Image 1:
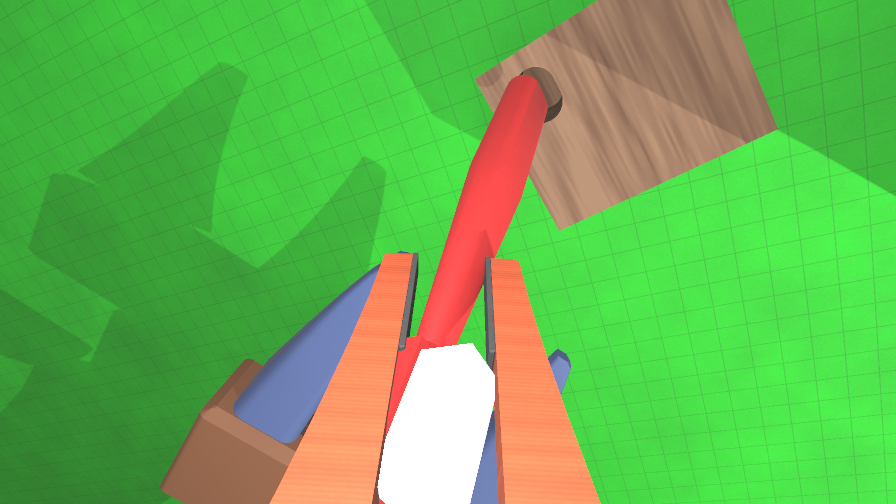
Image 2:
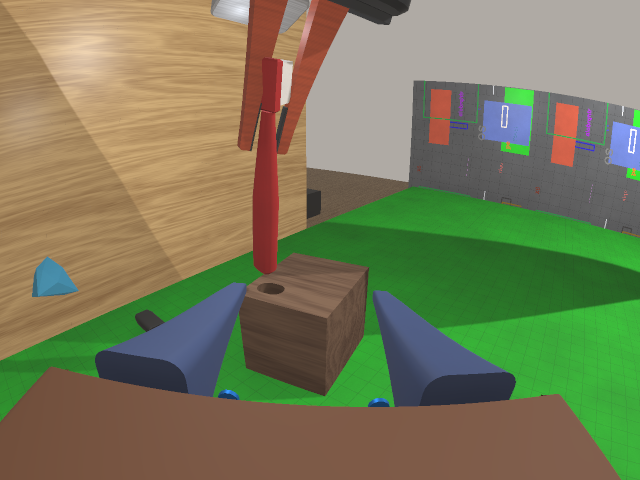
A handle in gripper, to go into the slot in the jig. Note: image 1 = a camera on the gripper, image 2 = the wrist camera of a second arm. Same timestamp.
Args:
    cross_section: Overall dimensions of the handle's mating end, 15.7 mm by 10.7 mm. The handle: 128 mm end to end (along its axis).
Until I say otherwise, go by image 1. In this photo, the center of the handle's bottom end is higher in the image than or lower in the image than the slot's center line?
Higher

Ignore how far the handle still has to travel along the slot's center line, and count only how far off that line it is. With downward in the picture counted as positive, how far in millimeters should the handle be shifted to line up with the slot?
+1.9 mm

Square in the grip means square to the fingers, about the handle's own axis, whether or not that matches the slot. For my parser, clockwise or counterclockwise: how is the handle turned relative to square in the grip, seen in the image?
counterclockwise

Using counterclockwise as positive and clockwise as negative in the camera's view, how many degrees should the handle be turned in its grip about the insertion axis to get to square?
-32°

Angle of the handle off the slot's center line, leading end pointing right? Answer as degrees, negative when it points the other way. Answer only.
4

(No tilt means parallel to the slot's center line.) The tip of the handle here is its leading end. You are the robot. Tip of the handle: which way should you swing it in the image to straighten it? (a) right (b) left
b

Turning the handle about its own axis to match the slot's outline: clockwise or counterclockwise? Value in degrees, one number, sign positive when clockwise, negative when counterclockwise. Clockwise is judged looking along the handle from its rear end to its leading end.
-7

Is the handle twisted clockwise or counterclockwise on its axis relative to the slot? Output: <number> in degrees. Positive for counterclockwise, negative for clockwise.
-7

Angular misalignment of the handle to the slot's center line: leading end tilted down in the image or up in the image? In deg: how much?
17° up

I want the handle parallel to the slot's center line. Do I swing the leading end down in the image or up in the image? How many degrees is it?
17° down

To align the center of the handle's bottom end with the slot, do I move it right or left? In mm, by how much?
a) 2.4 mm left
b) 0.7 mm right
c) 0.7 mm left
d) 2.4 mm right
d

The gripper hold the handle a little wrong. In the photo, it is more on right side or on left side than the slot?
Left side
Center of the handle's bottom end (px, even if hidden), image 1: (528, 94)
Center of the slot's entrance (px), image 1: (538, 95)
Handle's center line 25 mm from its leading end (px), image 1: (514, 131)
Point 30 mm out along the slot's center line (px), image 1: (533, 108)
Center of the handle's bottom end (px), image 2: (264, 270)
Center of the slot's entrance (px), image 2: (270, 288)
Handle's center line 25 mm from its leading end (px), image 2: (265, 238)
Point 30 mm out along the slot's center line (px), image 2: (268, 245)
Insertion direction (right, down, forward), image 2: [0.00, 0.92, 0.38]
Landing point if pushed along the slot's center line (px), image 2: (266, 288)
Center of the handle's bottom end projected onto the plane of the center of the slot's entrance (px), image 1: (531, 89)

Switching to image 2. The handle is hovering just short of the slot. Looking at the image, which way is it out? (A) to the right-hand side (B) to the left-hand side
B
